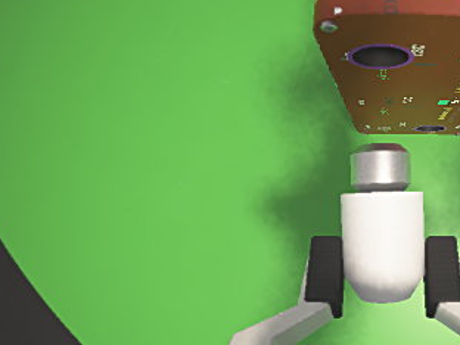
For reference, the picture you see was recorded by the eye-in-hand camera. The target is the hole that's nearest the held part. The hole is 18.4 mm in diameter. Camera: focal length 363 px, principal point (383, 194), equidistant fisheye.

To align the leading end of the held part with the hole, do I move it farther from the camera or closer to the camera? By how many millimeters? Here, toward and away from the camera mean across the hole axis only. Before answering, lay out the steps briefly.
Tip at (380, 146), hole at (380, 57)
Gap along the axis ≈ 29.8 mm
Pushed straight in, it lands at (380, 52)
Its miss has a component of 4.5 px closer to the camera
Scale that way ≈ 1.19 px/mm
Offset = 4.5 / 1.19 = 3.8 mm
So: Farther, 3.8 mm
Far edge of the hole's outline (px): (380, 67)
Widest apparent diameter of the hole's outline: 57 px
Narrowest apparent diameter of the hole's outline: 21 px
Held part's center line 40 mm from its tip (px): (384, 280)
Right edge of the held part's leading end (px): (401, 145)
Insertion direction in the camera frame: [0.00, -1.00, 0.01]
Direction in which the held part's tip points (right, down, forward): [-0.03, -1.00, 0.01]
